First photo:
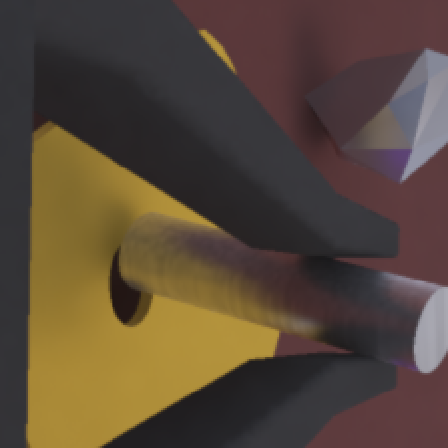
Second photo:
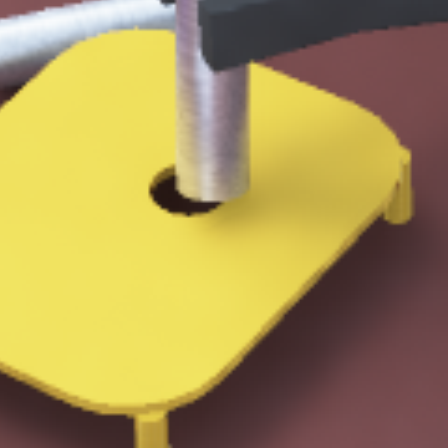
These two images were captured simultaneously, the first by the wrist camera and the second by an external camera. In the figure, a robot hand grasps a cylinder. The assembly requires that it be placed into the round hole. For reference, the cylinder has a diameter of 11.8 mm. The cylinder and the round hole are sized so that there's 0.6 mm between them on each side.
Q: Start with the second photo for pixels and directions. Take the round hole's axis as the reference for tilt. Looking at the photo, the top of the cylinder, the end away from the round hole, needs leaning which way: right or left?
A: left
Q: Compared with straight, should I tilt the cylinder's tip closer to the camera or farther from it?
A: Farther from the camera.
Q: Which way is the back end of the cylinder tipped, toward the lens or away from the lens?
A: Away from the lens
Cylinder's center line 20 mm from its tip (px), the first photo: (260, 282)
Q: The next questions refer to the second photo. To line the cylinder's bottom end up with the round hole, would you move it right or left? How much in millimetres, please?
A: 3.9 mm left
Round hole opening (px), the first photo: (132, 283)
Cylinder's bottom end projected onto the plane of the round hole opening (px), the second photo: (213, 202)
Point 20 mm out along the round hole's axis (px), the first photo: (256, 285)
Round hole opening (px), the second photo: (189, 188)
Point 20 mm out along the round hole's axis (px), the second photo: (183, 93)
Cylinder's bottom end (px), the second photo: (213, 185)
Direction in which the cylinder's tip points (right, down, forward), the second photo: [0.02, 0.95, 0.32]
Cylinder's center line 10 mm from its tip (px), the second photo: (212, 128)
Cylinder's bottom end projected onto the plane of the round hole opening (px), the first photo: (125, 251)
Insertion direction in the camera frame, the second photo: [0.08, 0.83, 0.56]
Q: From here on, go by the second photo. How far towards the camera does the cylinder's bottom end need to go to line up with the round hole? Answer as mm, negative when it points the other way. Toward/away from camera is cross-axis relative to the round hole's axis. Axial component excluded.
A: -3.6
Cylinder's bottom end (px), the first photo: (147, 251)
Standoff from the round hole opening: 3.6 mm
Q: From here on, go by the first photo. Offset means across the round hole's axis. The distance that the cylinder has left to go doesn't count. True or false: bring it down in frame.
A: True
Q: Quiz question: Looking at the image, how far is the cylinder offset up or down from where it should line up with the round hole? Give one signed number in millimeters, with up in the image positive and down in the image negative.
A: +4.8 mm
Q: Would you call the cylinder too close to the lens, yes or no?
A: Yes
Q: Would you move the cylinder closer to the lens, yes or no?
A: No
